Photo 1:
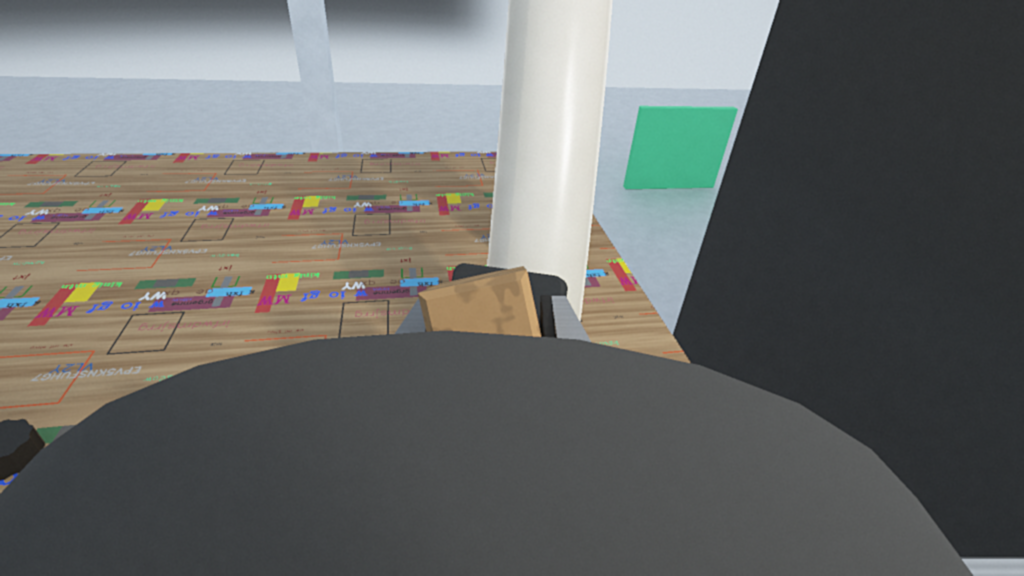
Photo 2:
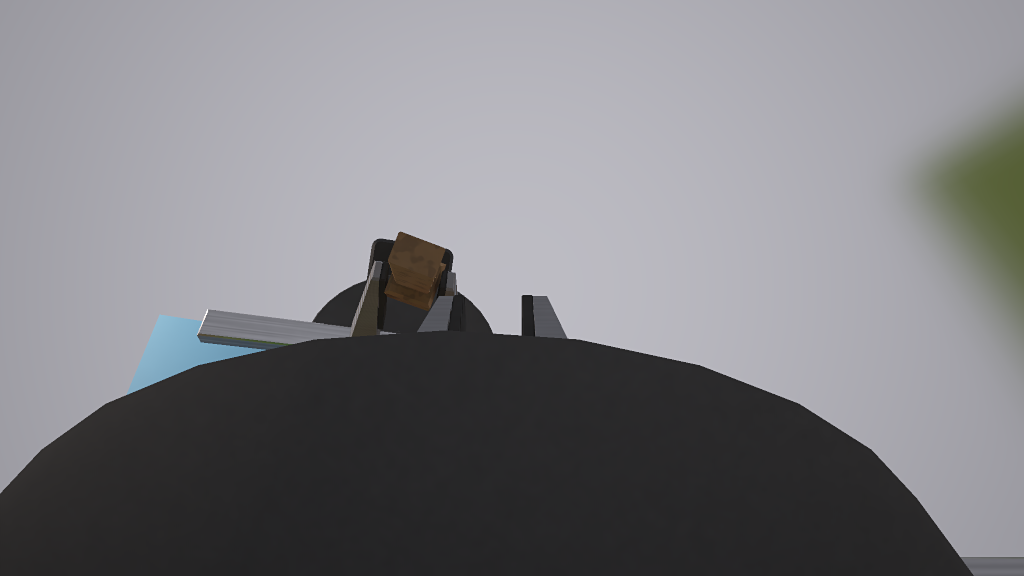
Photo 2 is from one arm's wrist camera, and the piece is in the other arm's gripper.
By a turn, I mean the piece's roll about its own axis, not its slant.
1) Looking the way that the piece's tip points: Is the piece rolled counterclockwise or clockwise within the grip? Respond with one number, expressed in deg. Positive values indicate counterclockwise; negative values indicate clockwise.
12
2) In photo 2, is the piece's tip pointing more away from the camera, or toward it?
toward
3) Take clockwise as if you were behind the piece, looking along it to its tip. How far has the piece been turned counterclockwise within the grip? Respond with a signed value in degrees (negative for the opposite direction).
12
